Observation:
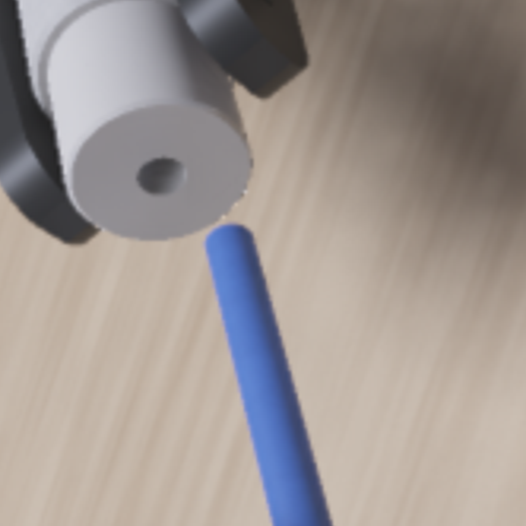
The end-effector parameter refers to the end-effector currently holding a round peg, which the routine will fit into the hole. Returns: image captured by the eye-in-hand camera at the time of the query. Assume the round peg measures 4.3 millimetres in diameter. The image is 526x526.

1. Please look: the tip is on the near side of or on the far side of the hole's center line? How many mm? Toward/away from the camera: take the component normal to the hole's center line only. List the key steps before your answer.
Tip at (229, 241), hole at (162, 176)
Gap along the axis ≈ 12.0 mm
Pushed straight in, it lands at (203, 147)
Its miss has a component of 20.1 px to the near side
Scale that way ≈ 8.38 px/mm
Offset = 20.1 / 8.38 = 2.4 mm
Answer: 2.4 mm to the near side
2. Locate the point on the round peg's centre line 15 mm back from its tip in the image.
(264, 377)
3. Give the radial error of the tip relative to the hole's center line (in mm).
4.9
